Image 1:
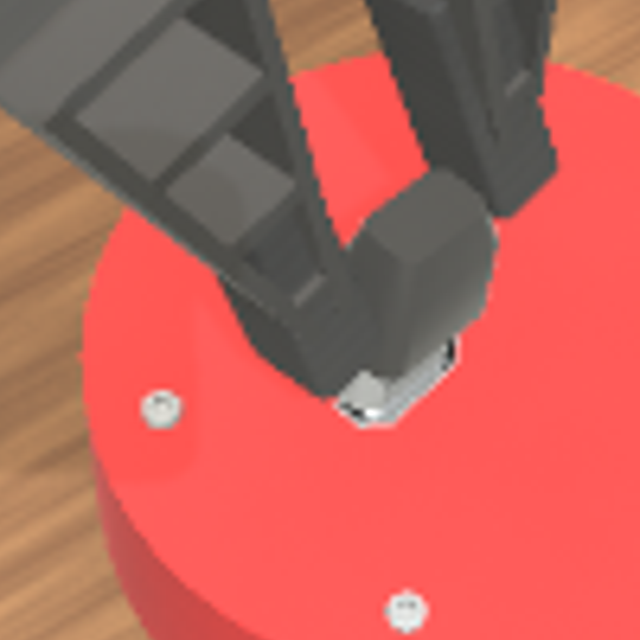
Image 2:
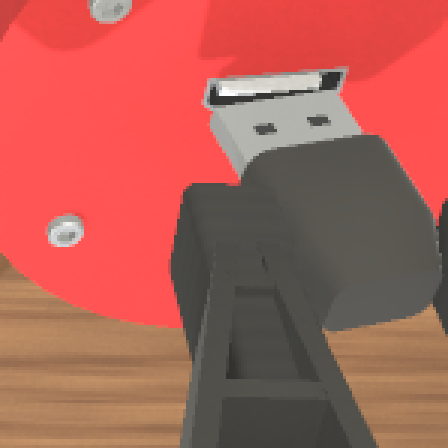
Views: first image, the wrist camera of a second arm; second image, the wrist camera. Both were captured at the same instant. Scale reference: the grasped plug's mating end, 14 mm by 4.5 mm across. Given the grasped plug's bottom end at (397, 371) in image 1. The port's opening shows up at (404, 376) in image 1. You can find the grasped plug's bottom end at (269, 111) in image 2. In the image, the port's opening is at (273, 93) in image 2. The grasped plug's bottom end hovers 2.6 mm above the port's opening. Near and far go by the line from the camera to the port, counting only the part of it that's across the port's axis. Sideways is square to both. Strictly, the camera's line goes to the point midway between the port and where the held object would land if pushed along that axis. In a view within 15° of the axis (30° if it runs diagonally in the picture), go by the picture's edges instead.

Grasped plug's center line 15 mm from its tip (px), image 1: (412, 284)
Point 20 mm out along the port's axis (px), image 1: (410, 272)
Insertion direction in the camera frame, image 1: [-0.07, 0.47, 0.88]
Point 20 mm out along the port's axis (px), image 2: (337, 235)
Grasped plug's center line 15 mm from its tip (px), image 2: (332, 216)
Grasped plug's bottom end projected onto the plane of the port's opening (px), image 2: (261, 94)
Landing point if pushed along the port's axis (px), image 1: (396, 384)
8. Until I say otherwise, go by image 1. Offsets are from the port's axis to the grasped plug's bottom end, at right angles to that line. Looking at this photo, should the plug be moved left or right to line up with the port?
It should be moved right.
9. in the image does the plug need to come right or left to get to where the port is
right
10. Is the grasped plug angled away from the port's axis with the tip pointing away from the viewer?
No
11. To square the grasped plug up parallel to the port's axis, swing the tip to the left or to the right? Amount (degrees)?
4° right
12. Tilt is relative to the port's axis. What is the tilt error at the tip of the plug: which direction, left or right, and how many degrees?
Left, 4°
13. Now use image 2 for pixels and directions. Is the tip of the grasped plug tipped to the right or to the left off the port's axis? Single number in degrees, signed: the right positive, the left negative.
-6
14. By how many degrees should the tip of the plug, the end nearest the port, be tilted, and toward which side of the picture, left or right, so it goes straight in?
6° to the right
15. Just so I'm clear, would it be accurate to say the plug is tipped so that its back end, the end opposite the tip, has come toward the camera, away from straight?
No
